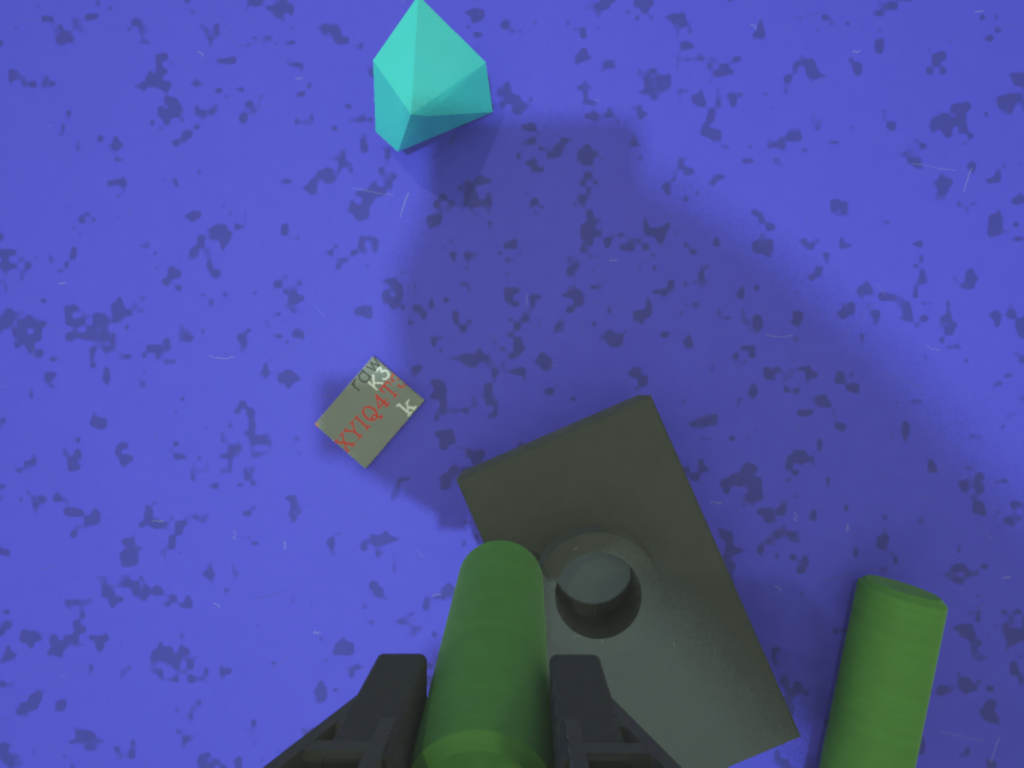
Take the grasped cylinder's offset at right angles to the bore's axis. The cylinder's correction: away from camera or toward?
Away from the camera.

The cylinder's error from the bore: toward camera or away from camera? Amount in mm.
Toward camera, 10 mm.

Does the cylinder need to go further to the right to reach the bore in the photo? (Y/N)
Y

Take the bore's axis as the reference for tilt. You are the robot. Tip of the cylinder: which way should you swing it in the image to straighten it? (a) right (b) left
b

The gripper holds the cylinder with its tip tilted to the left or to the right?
The tip is tilted to the right.

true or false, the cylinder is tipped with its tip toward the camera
true
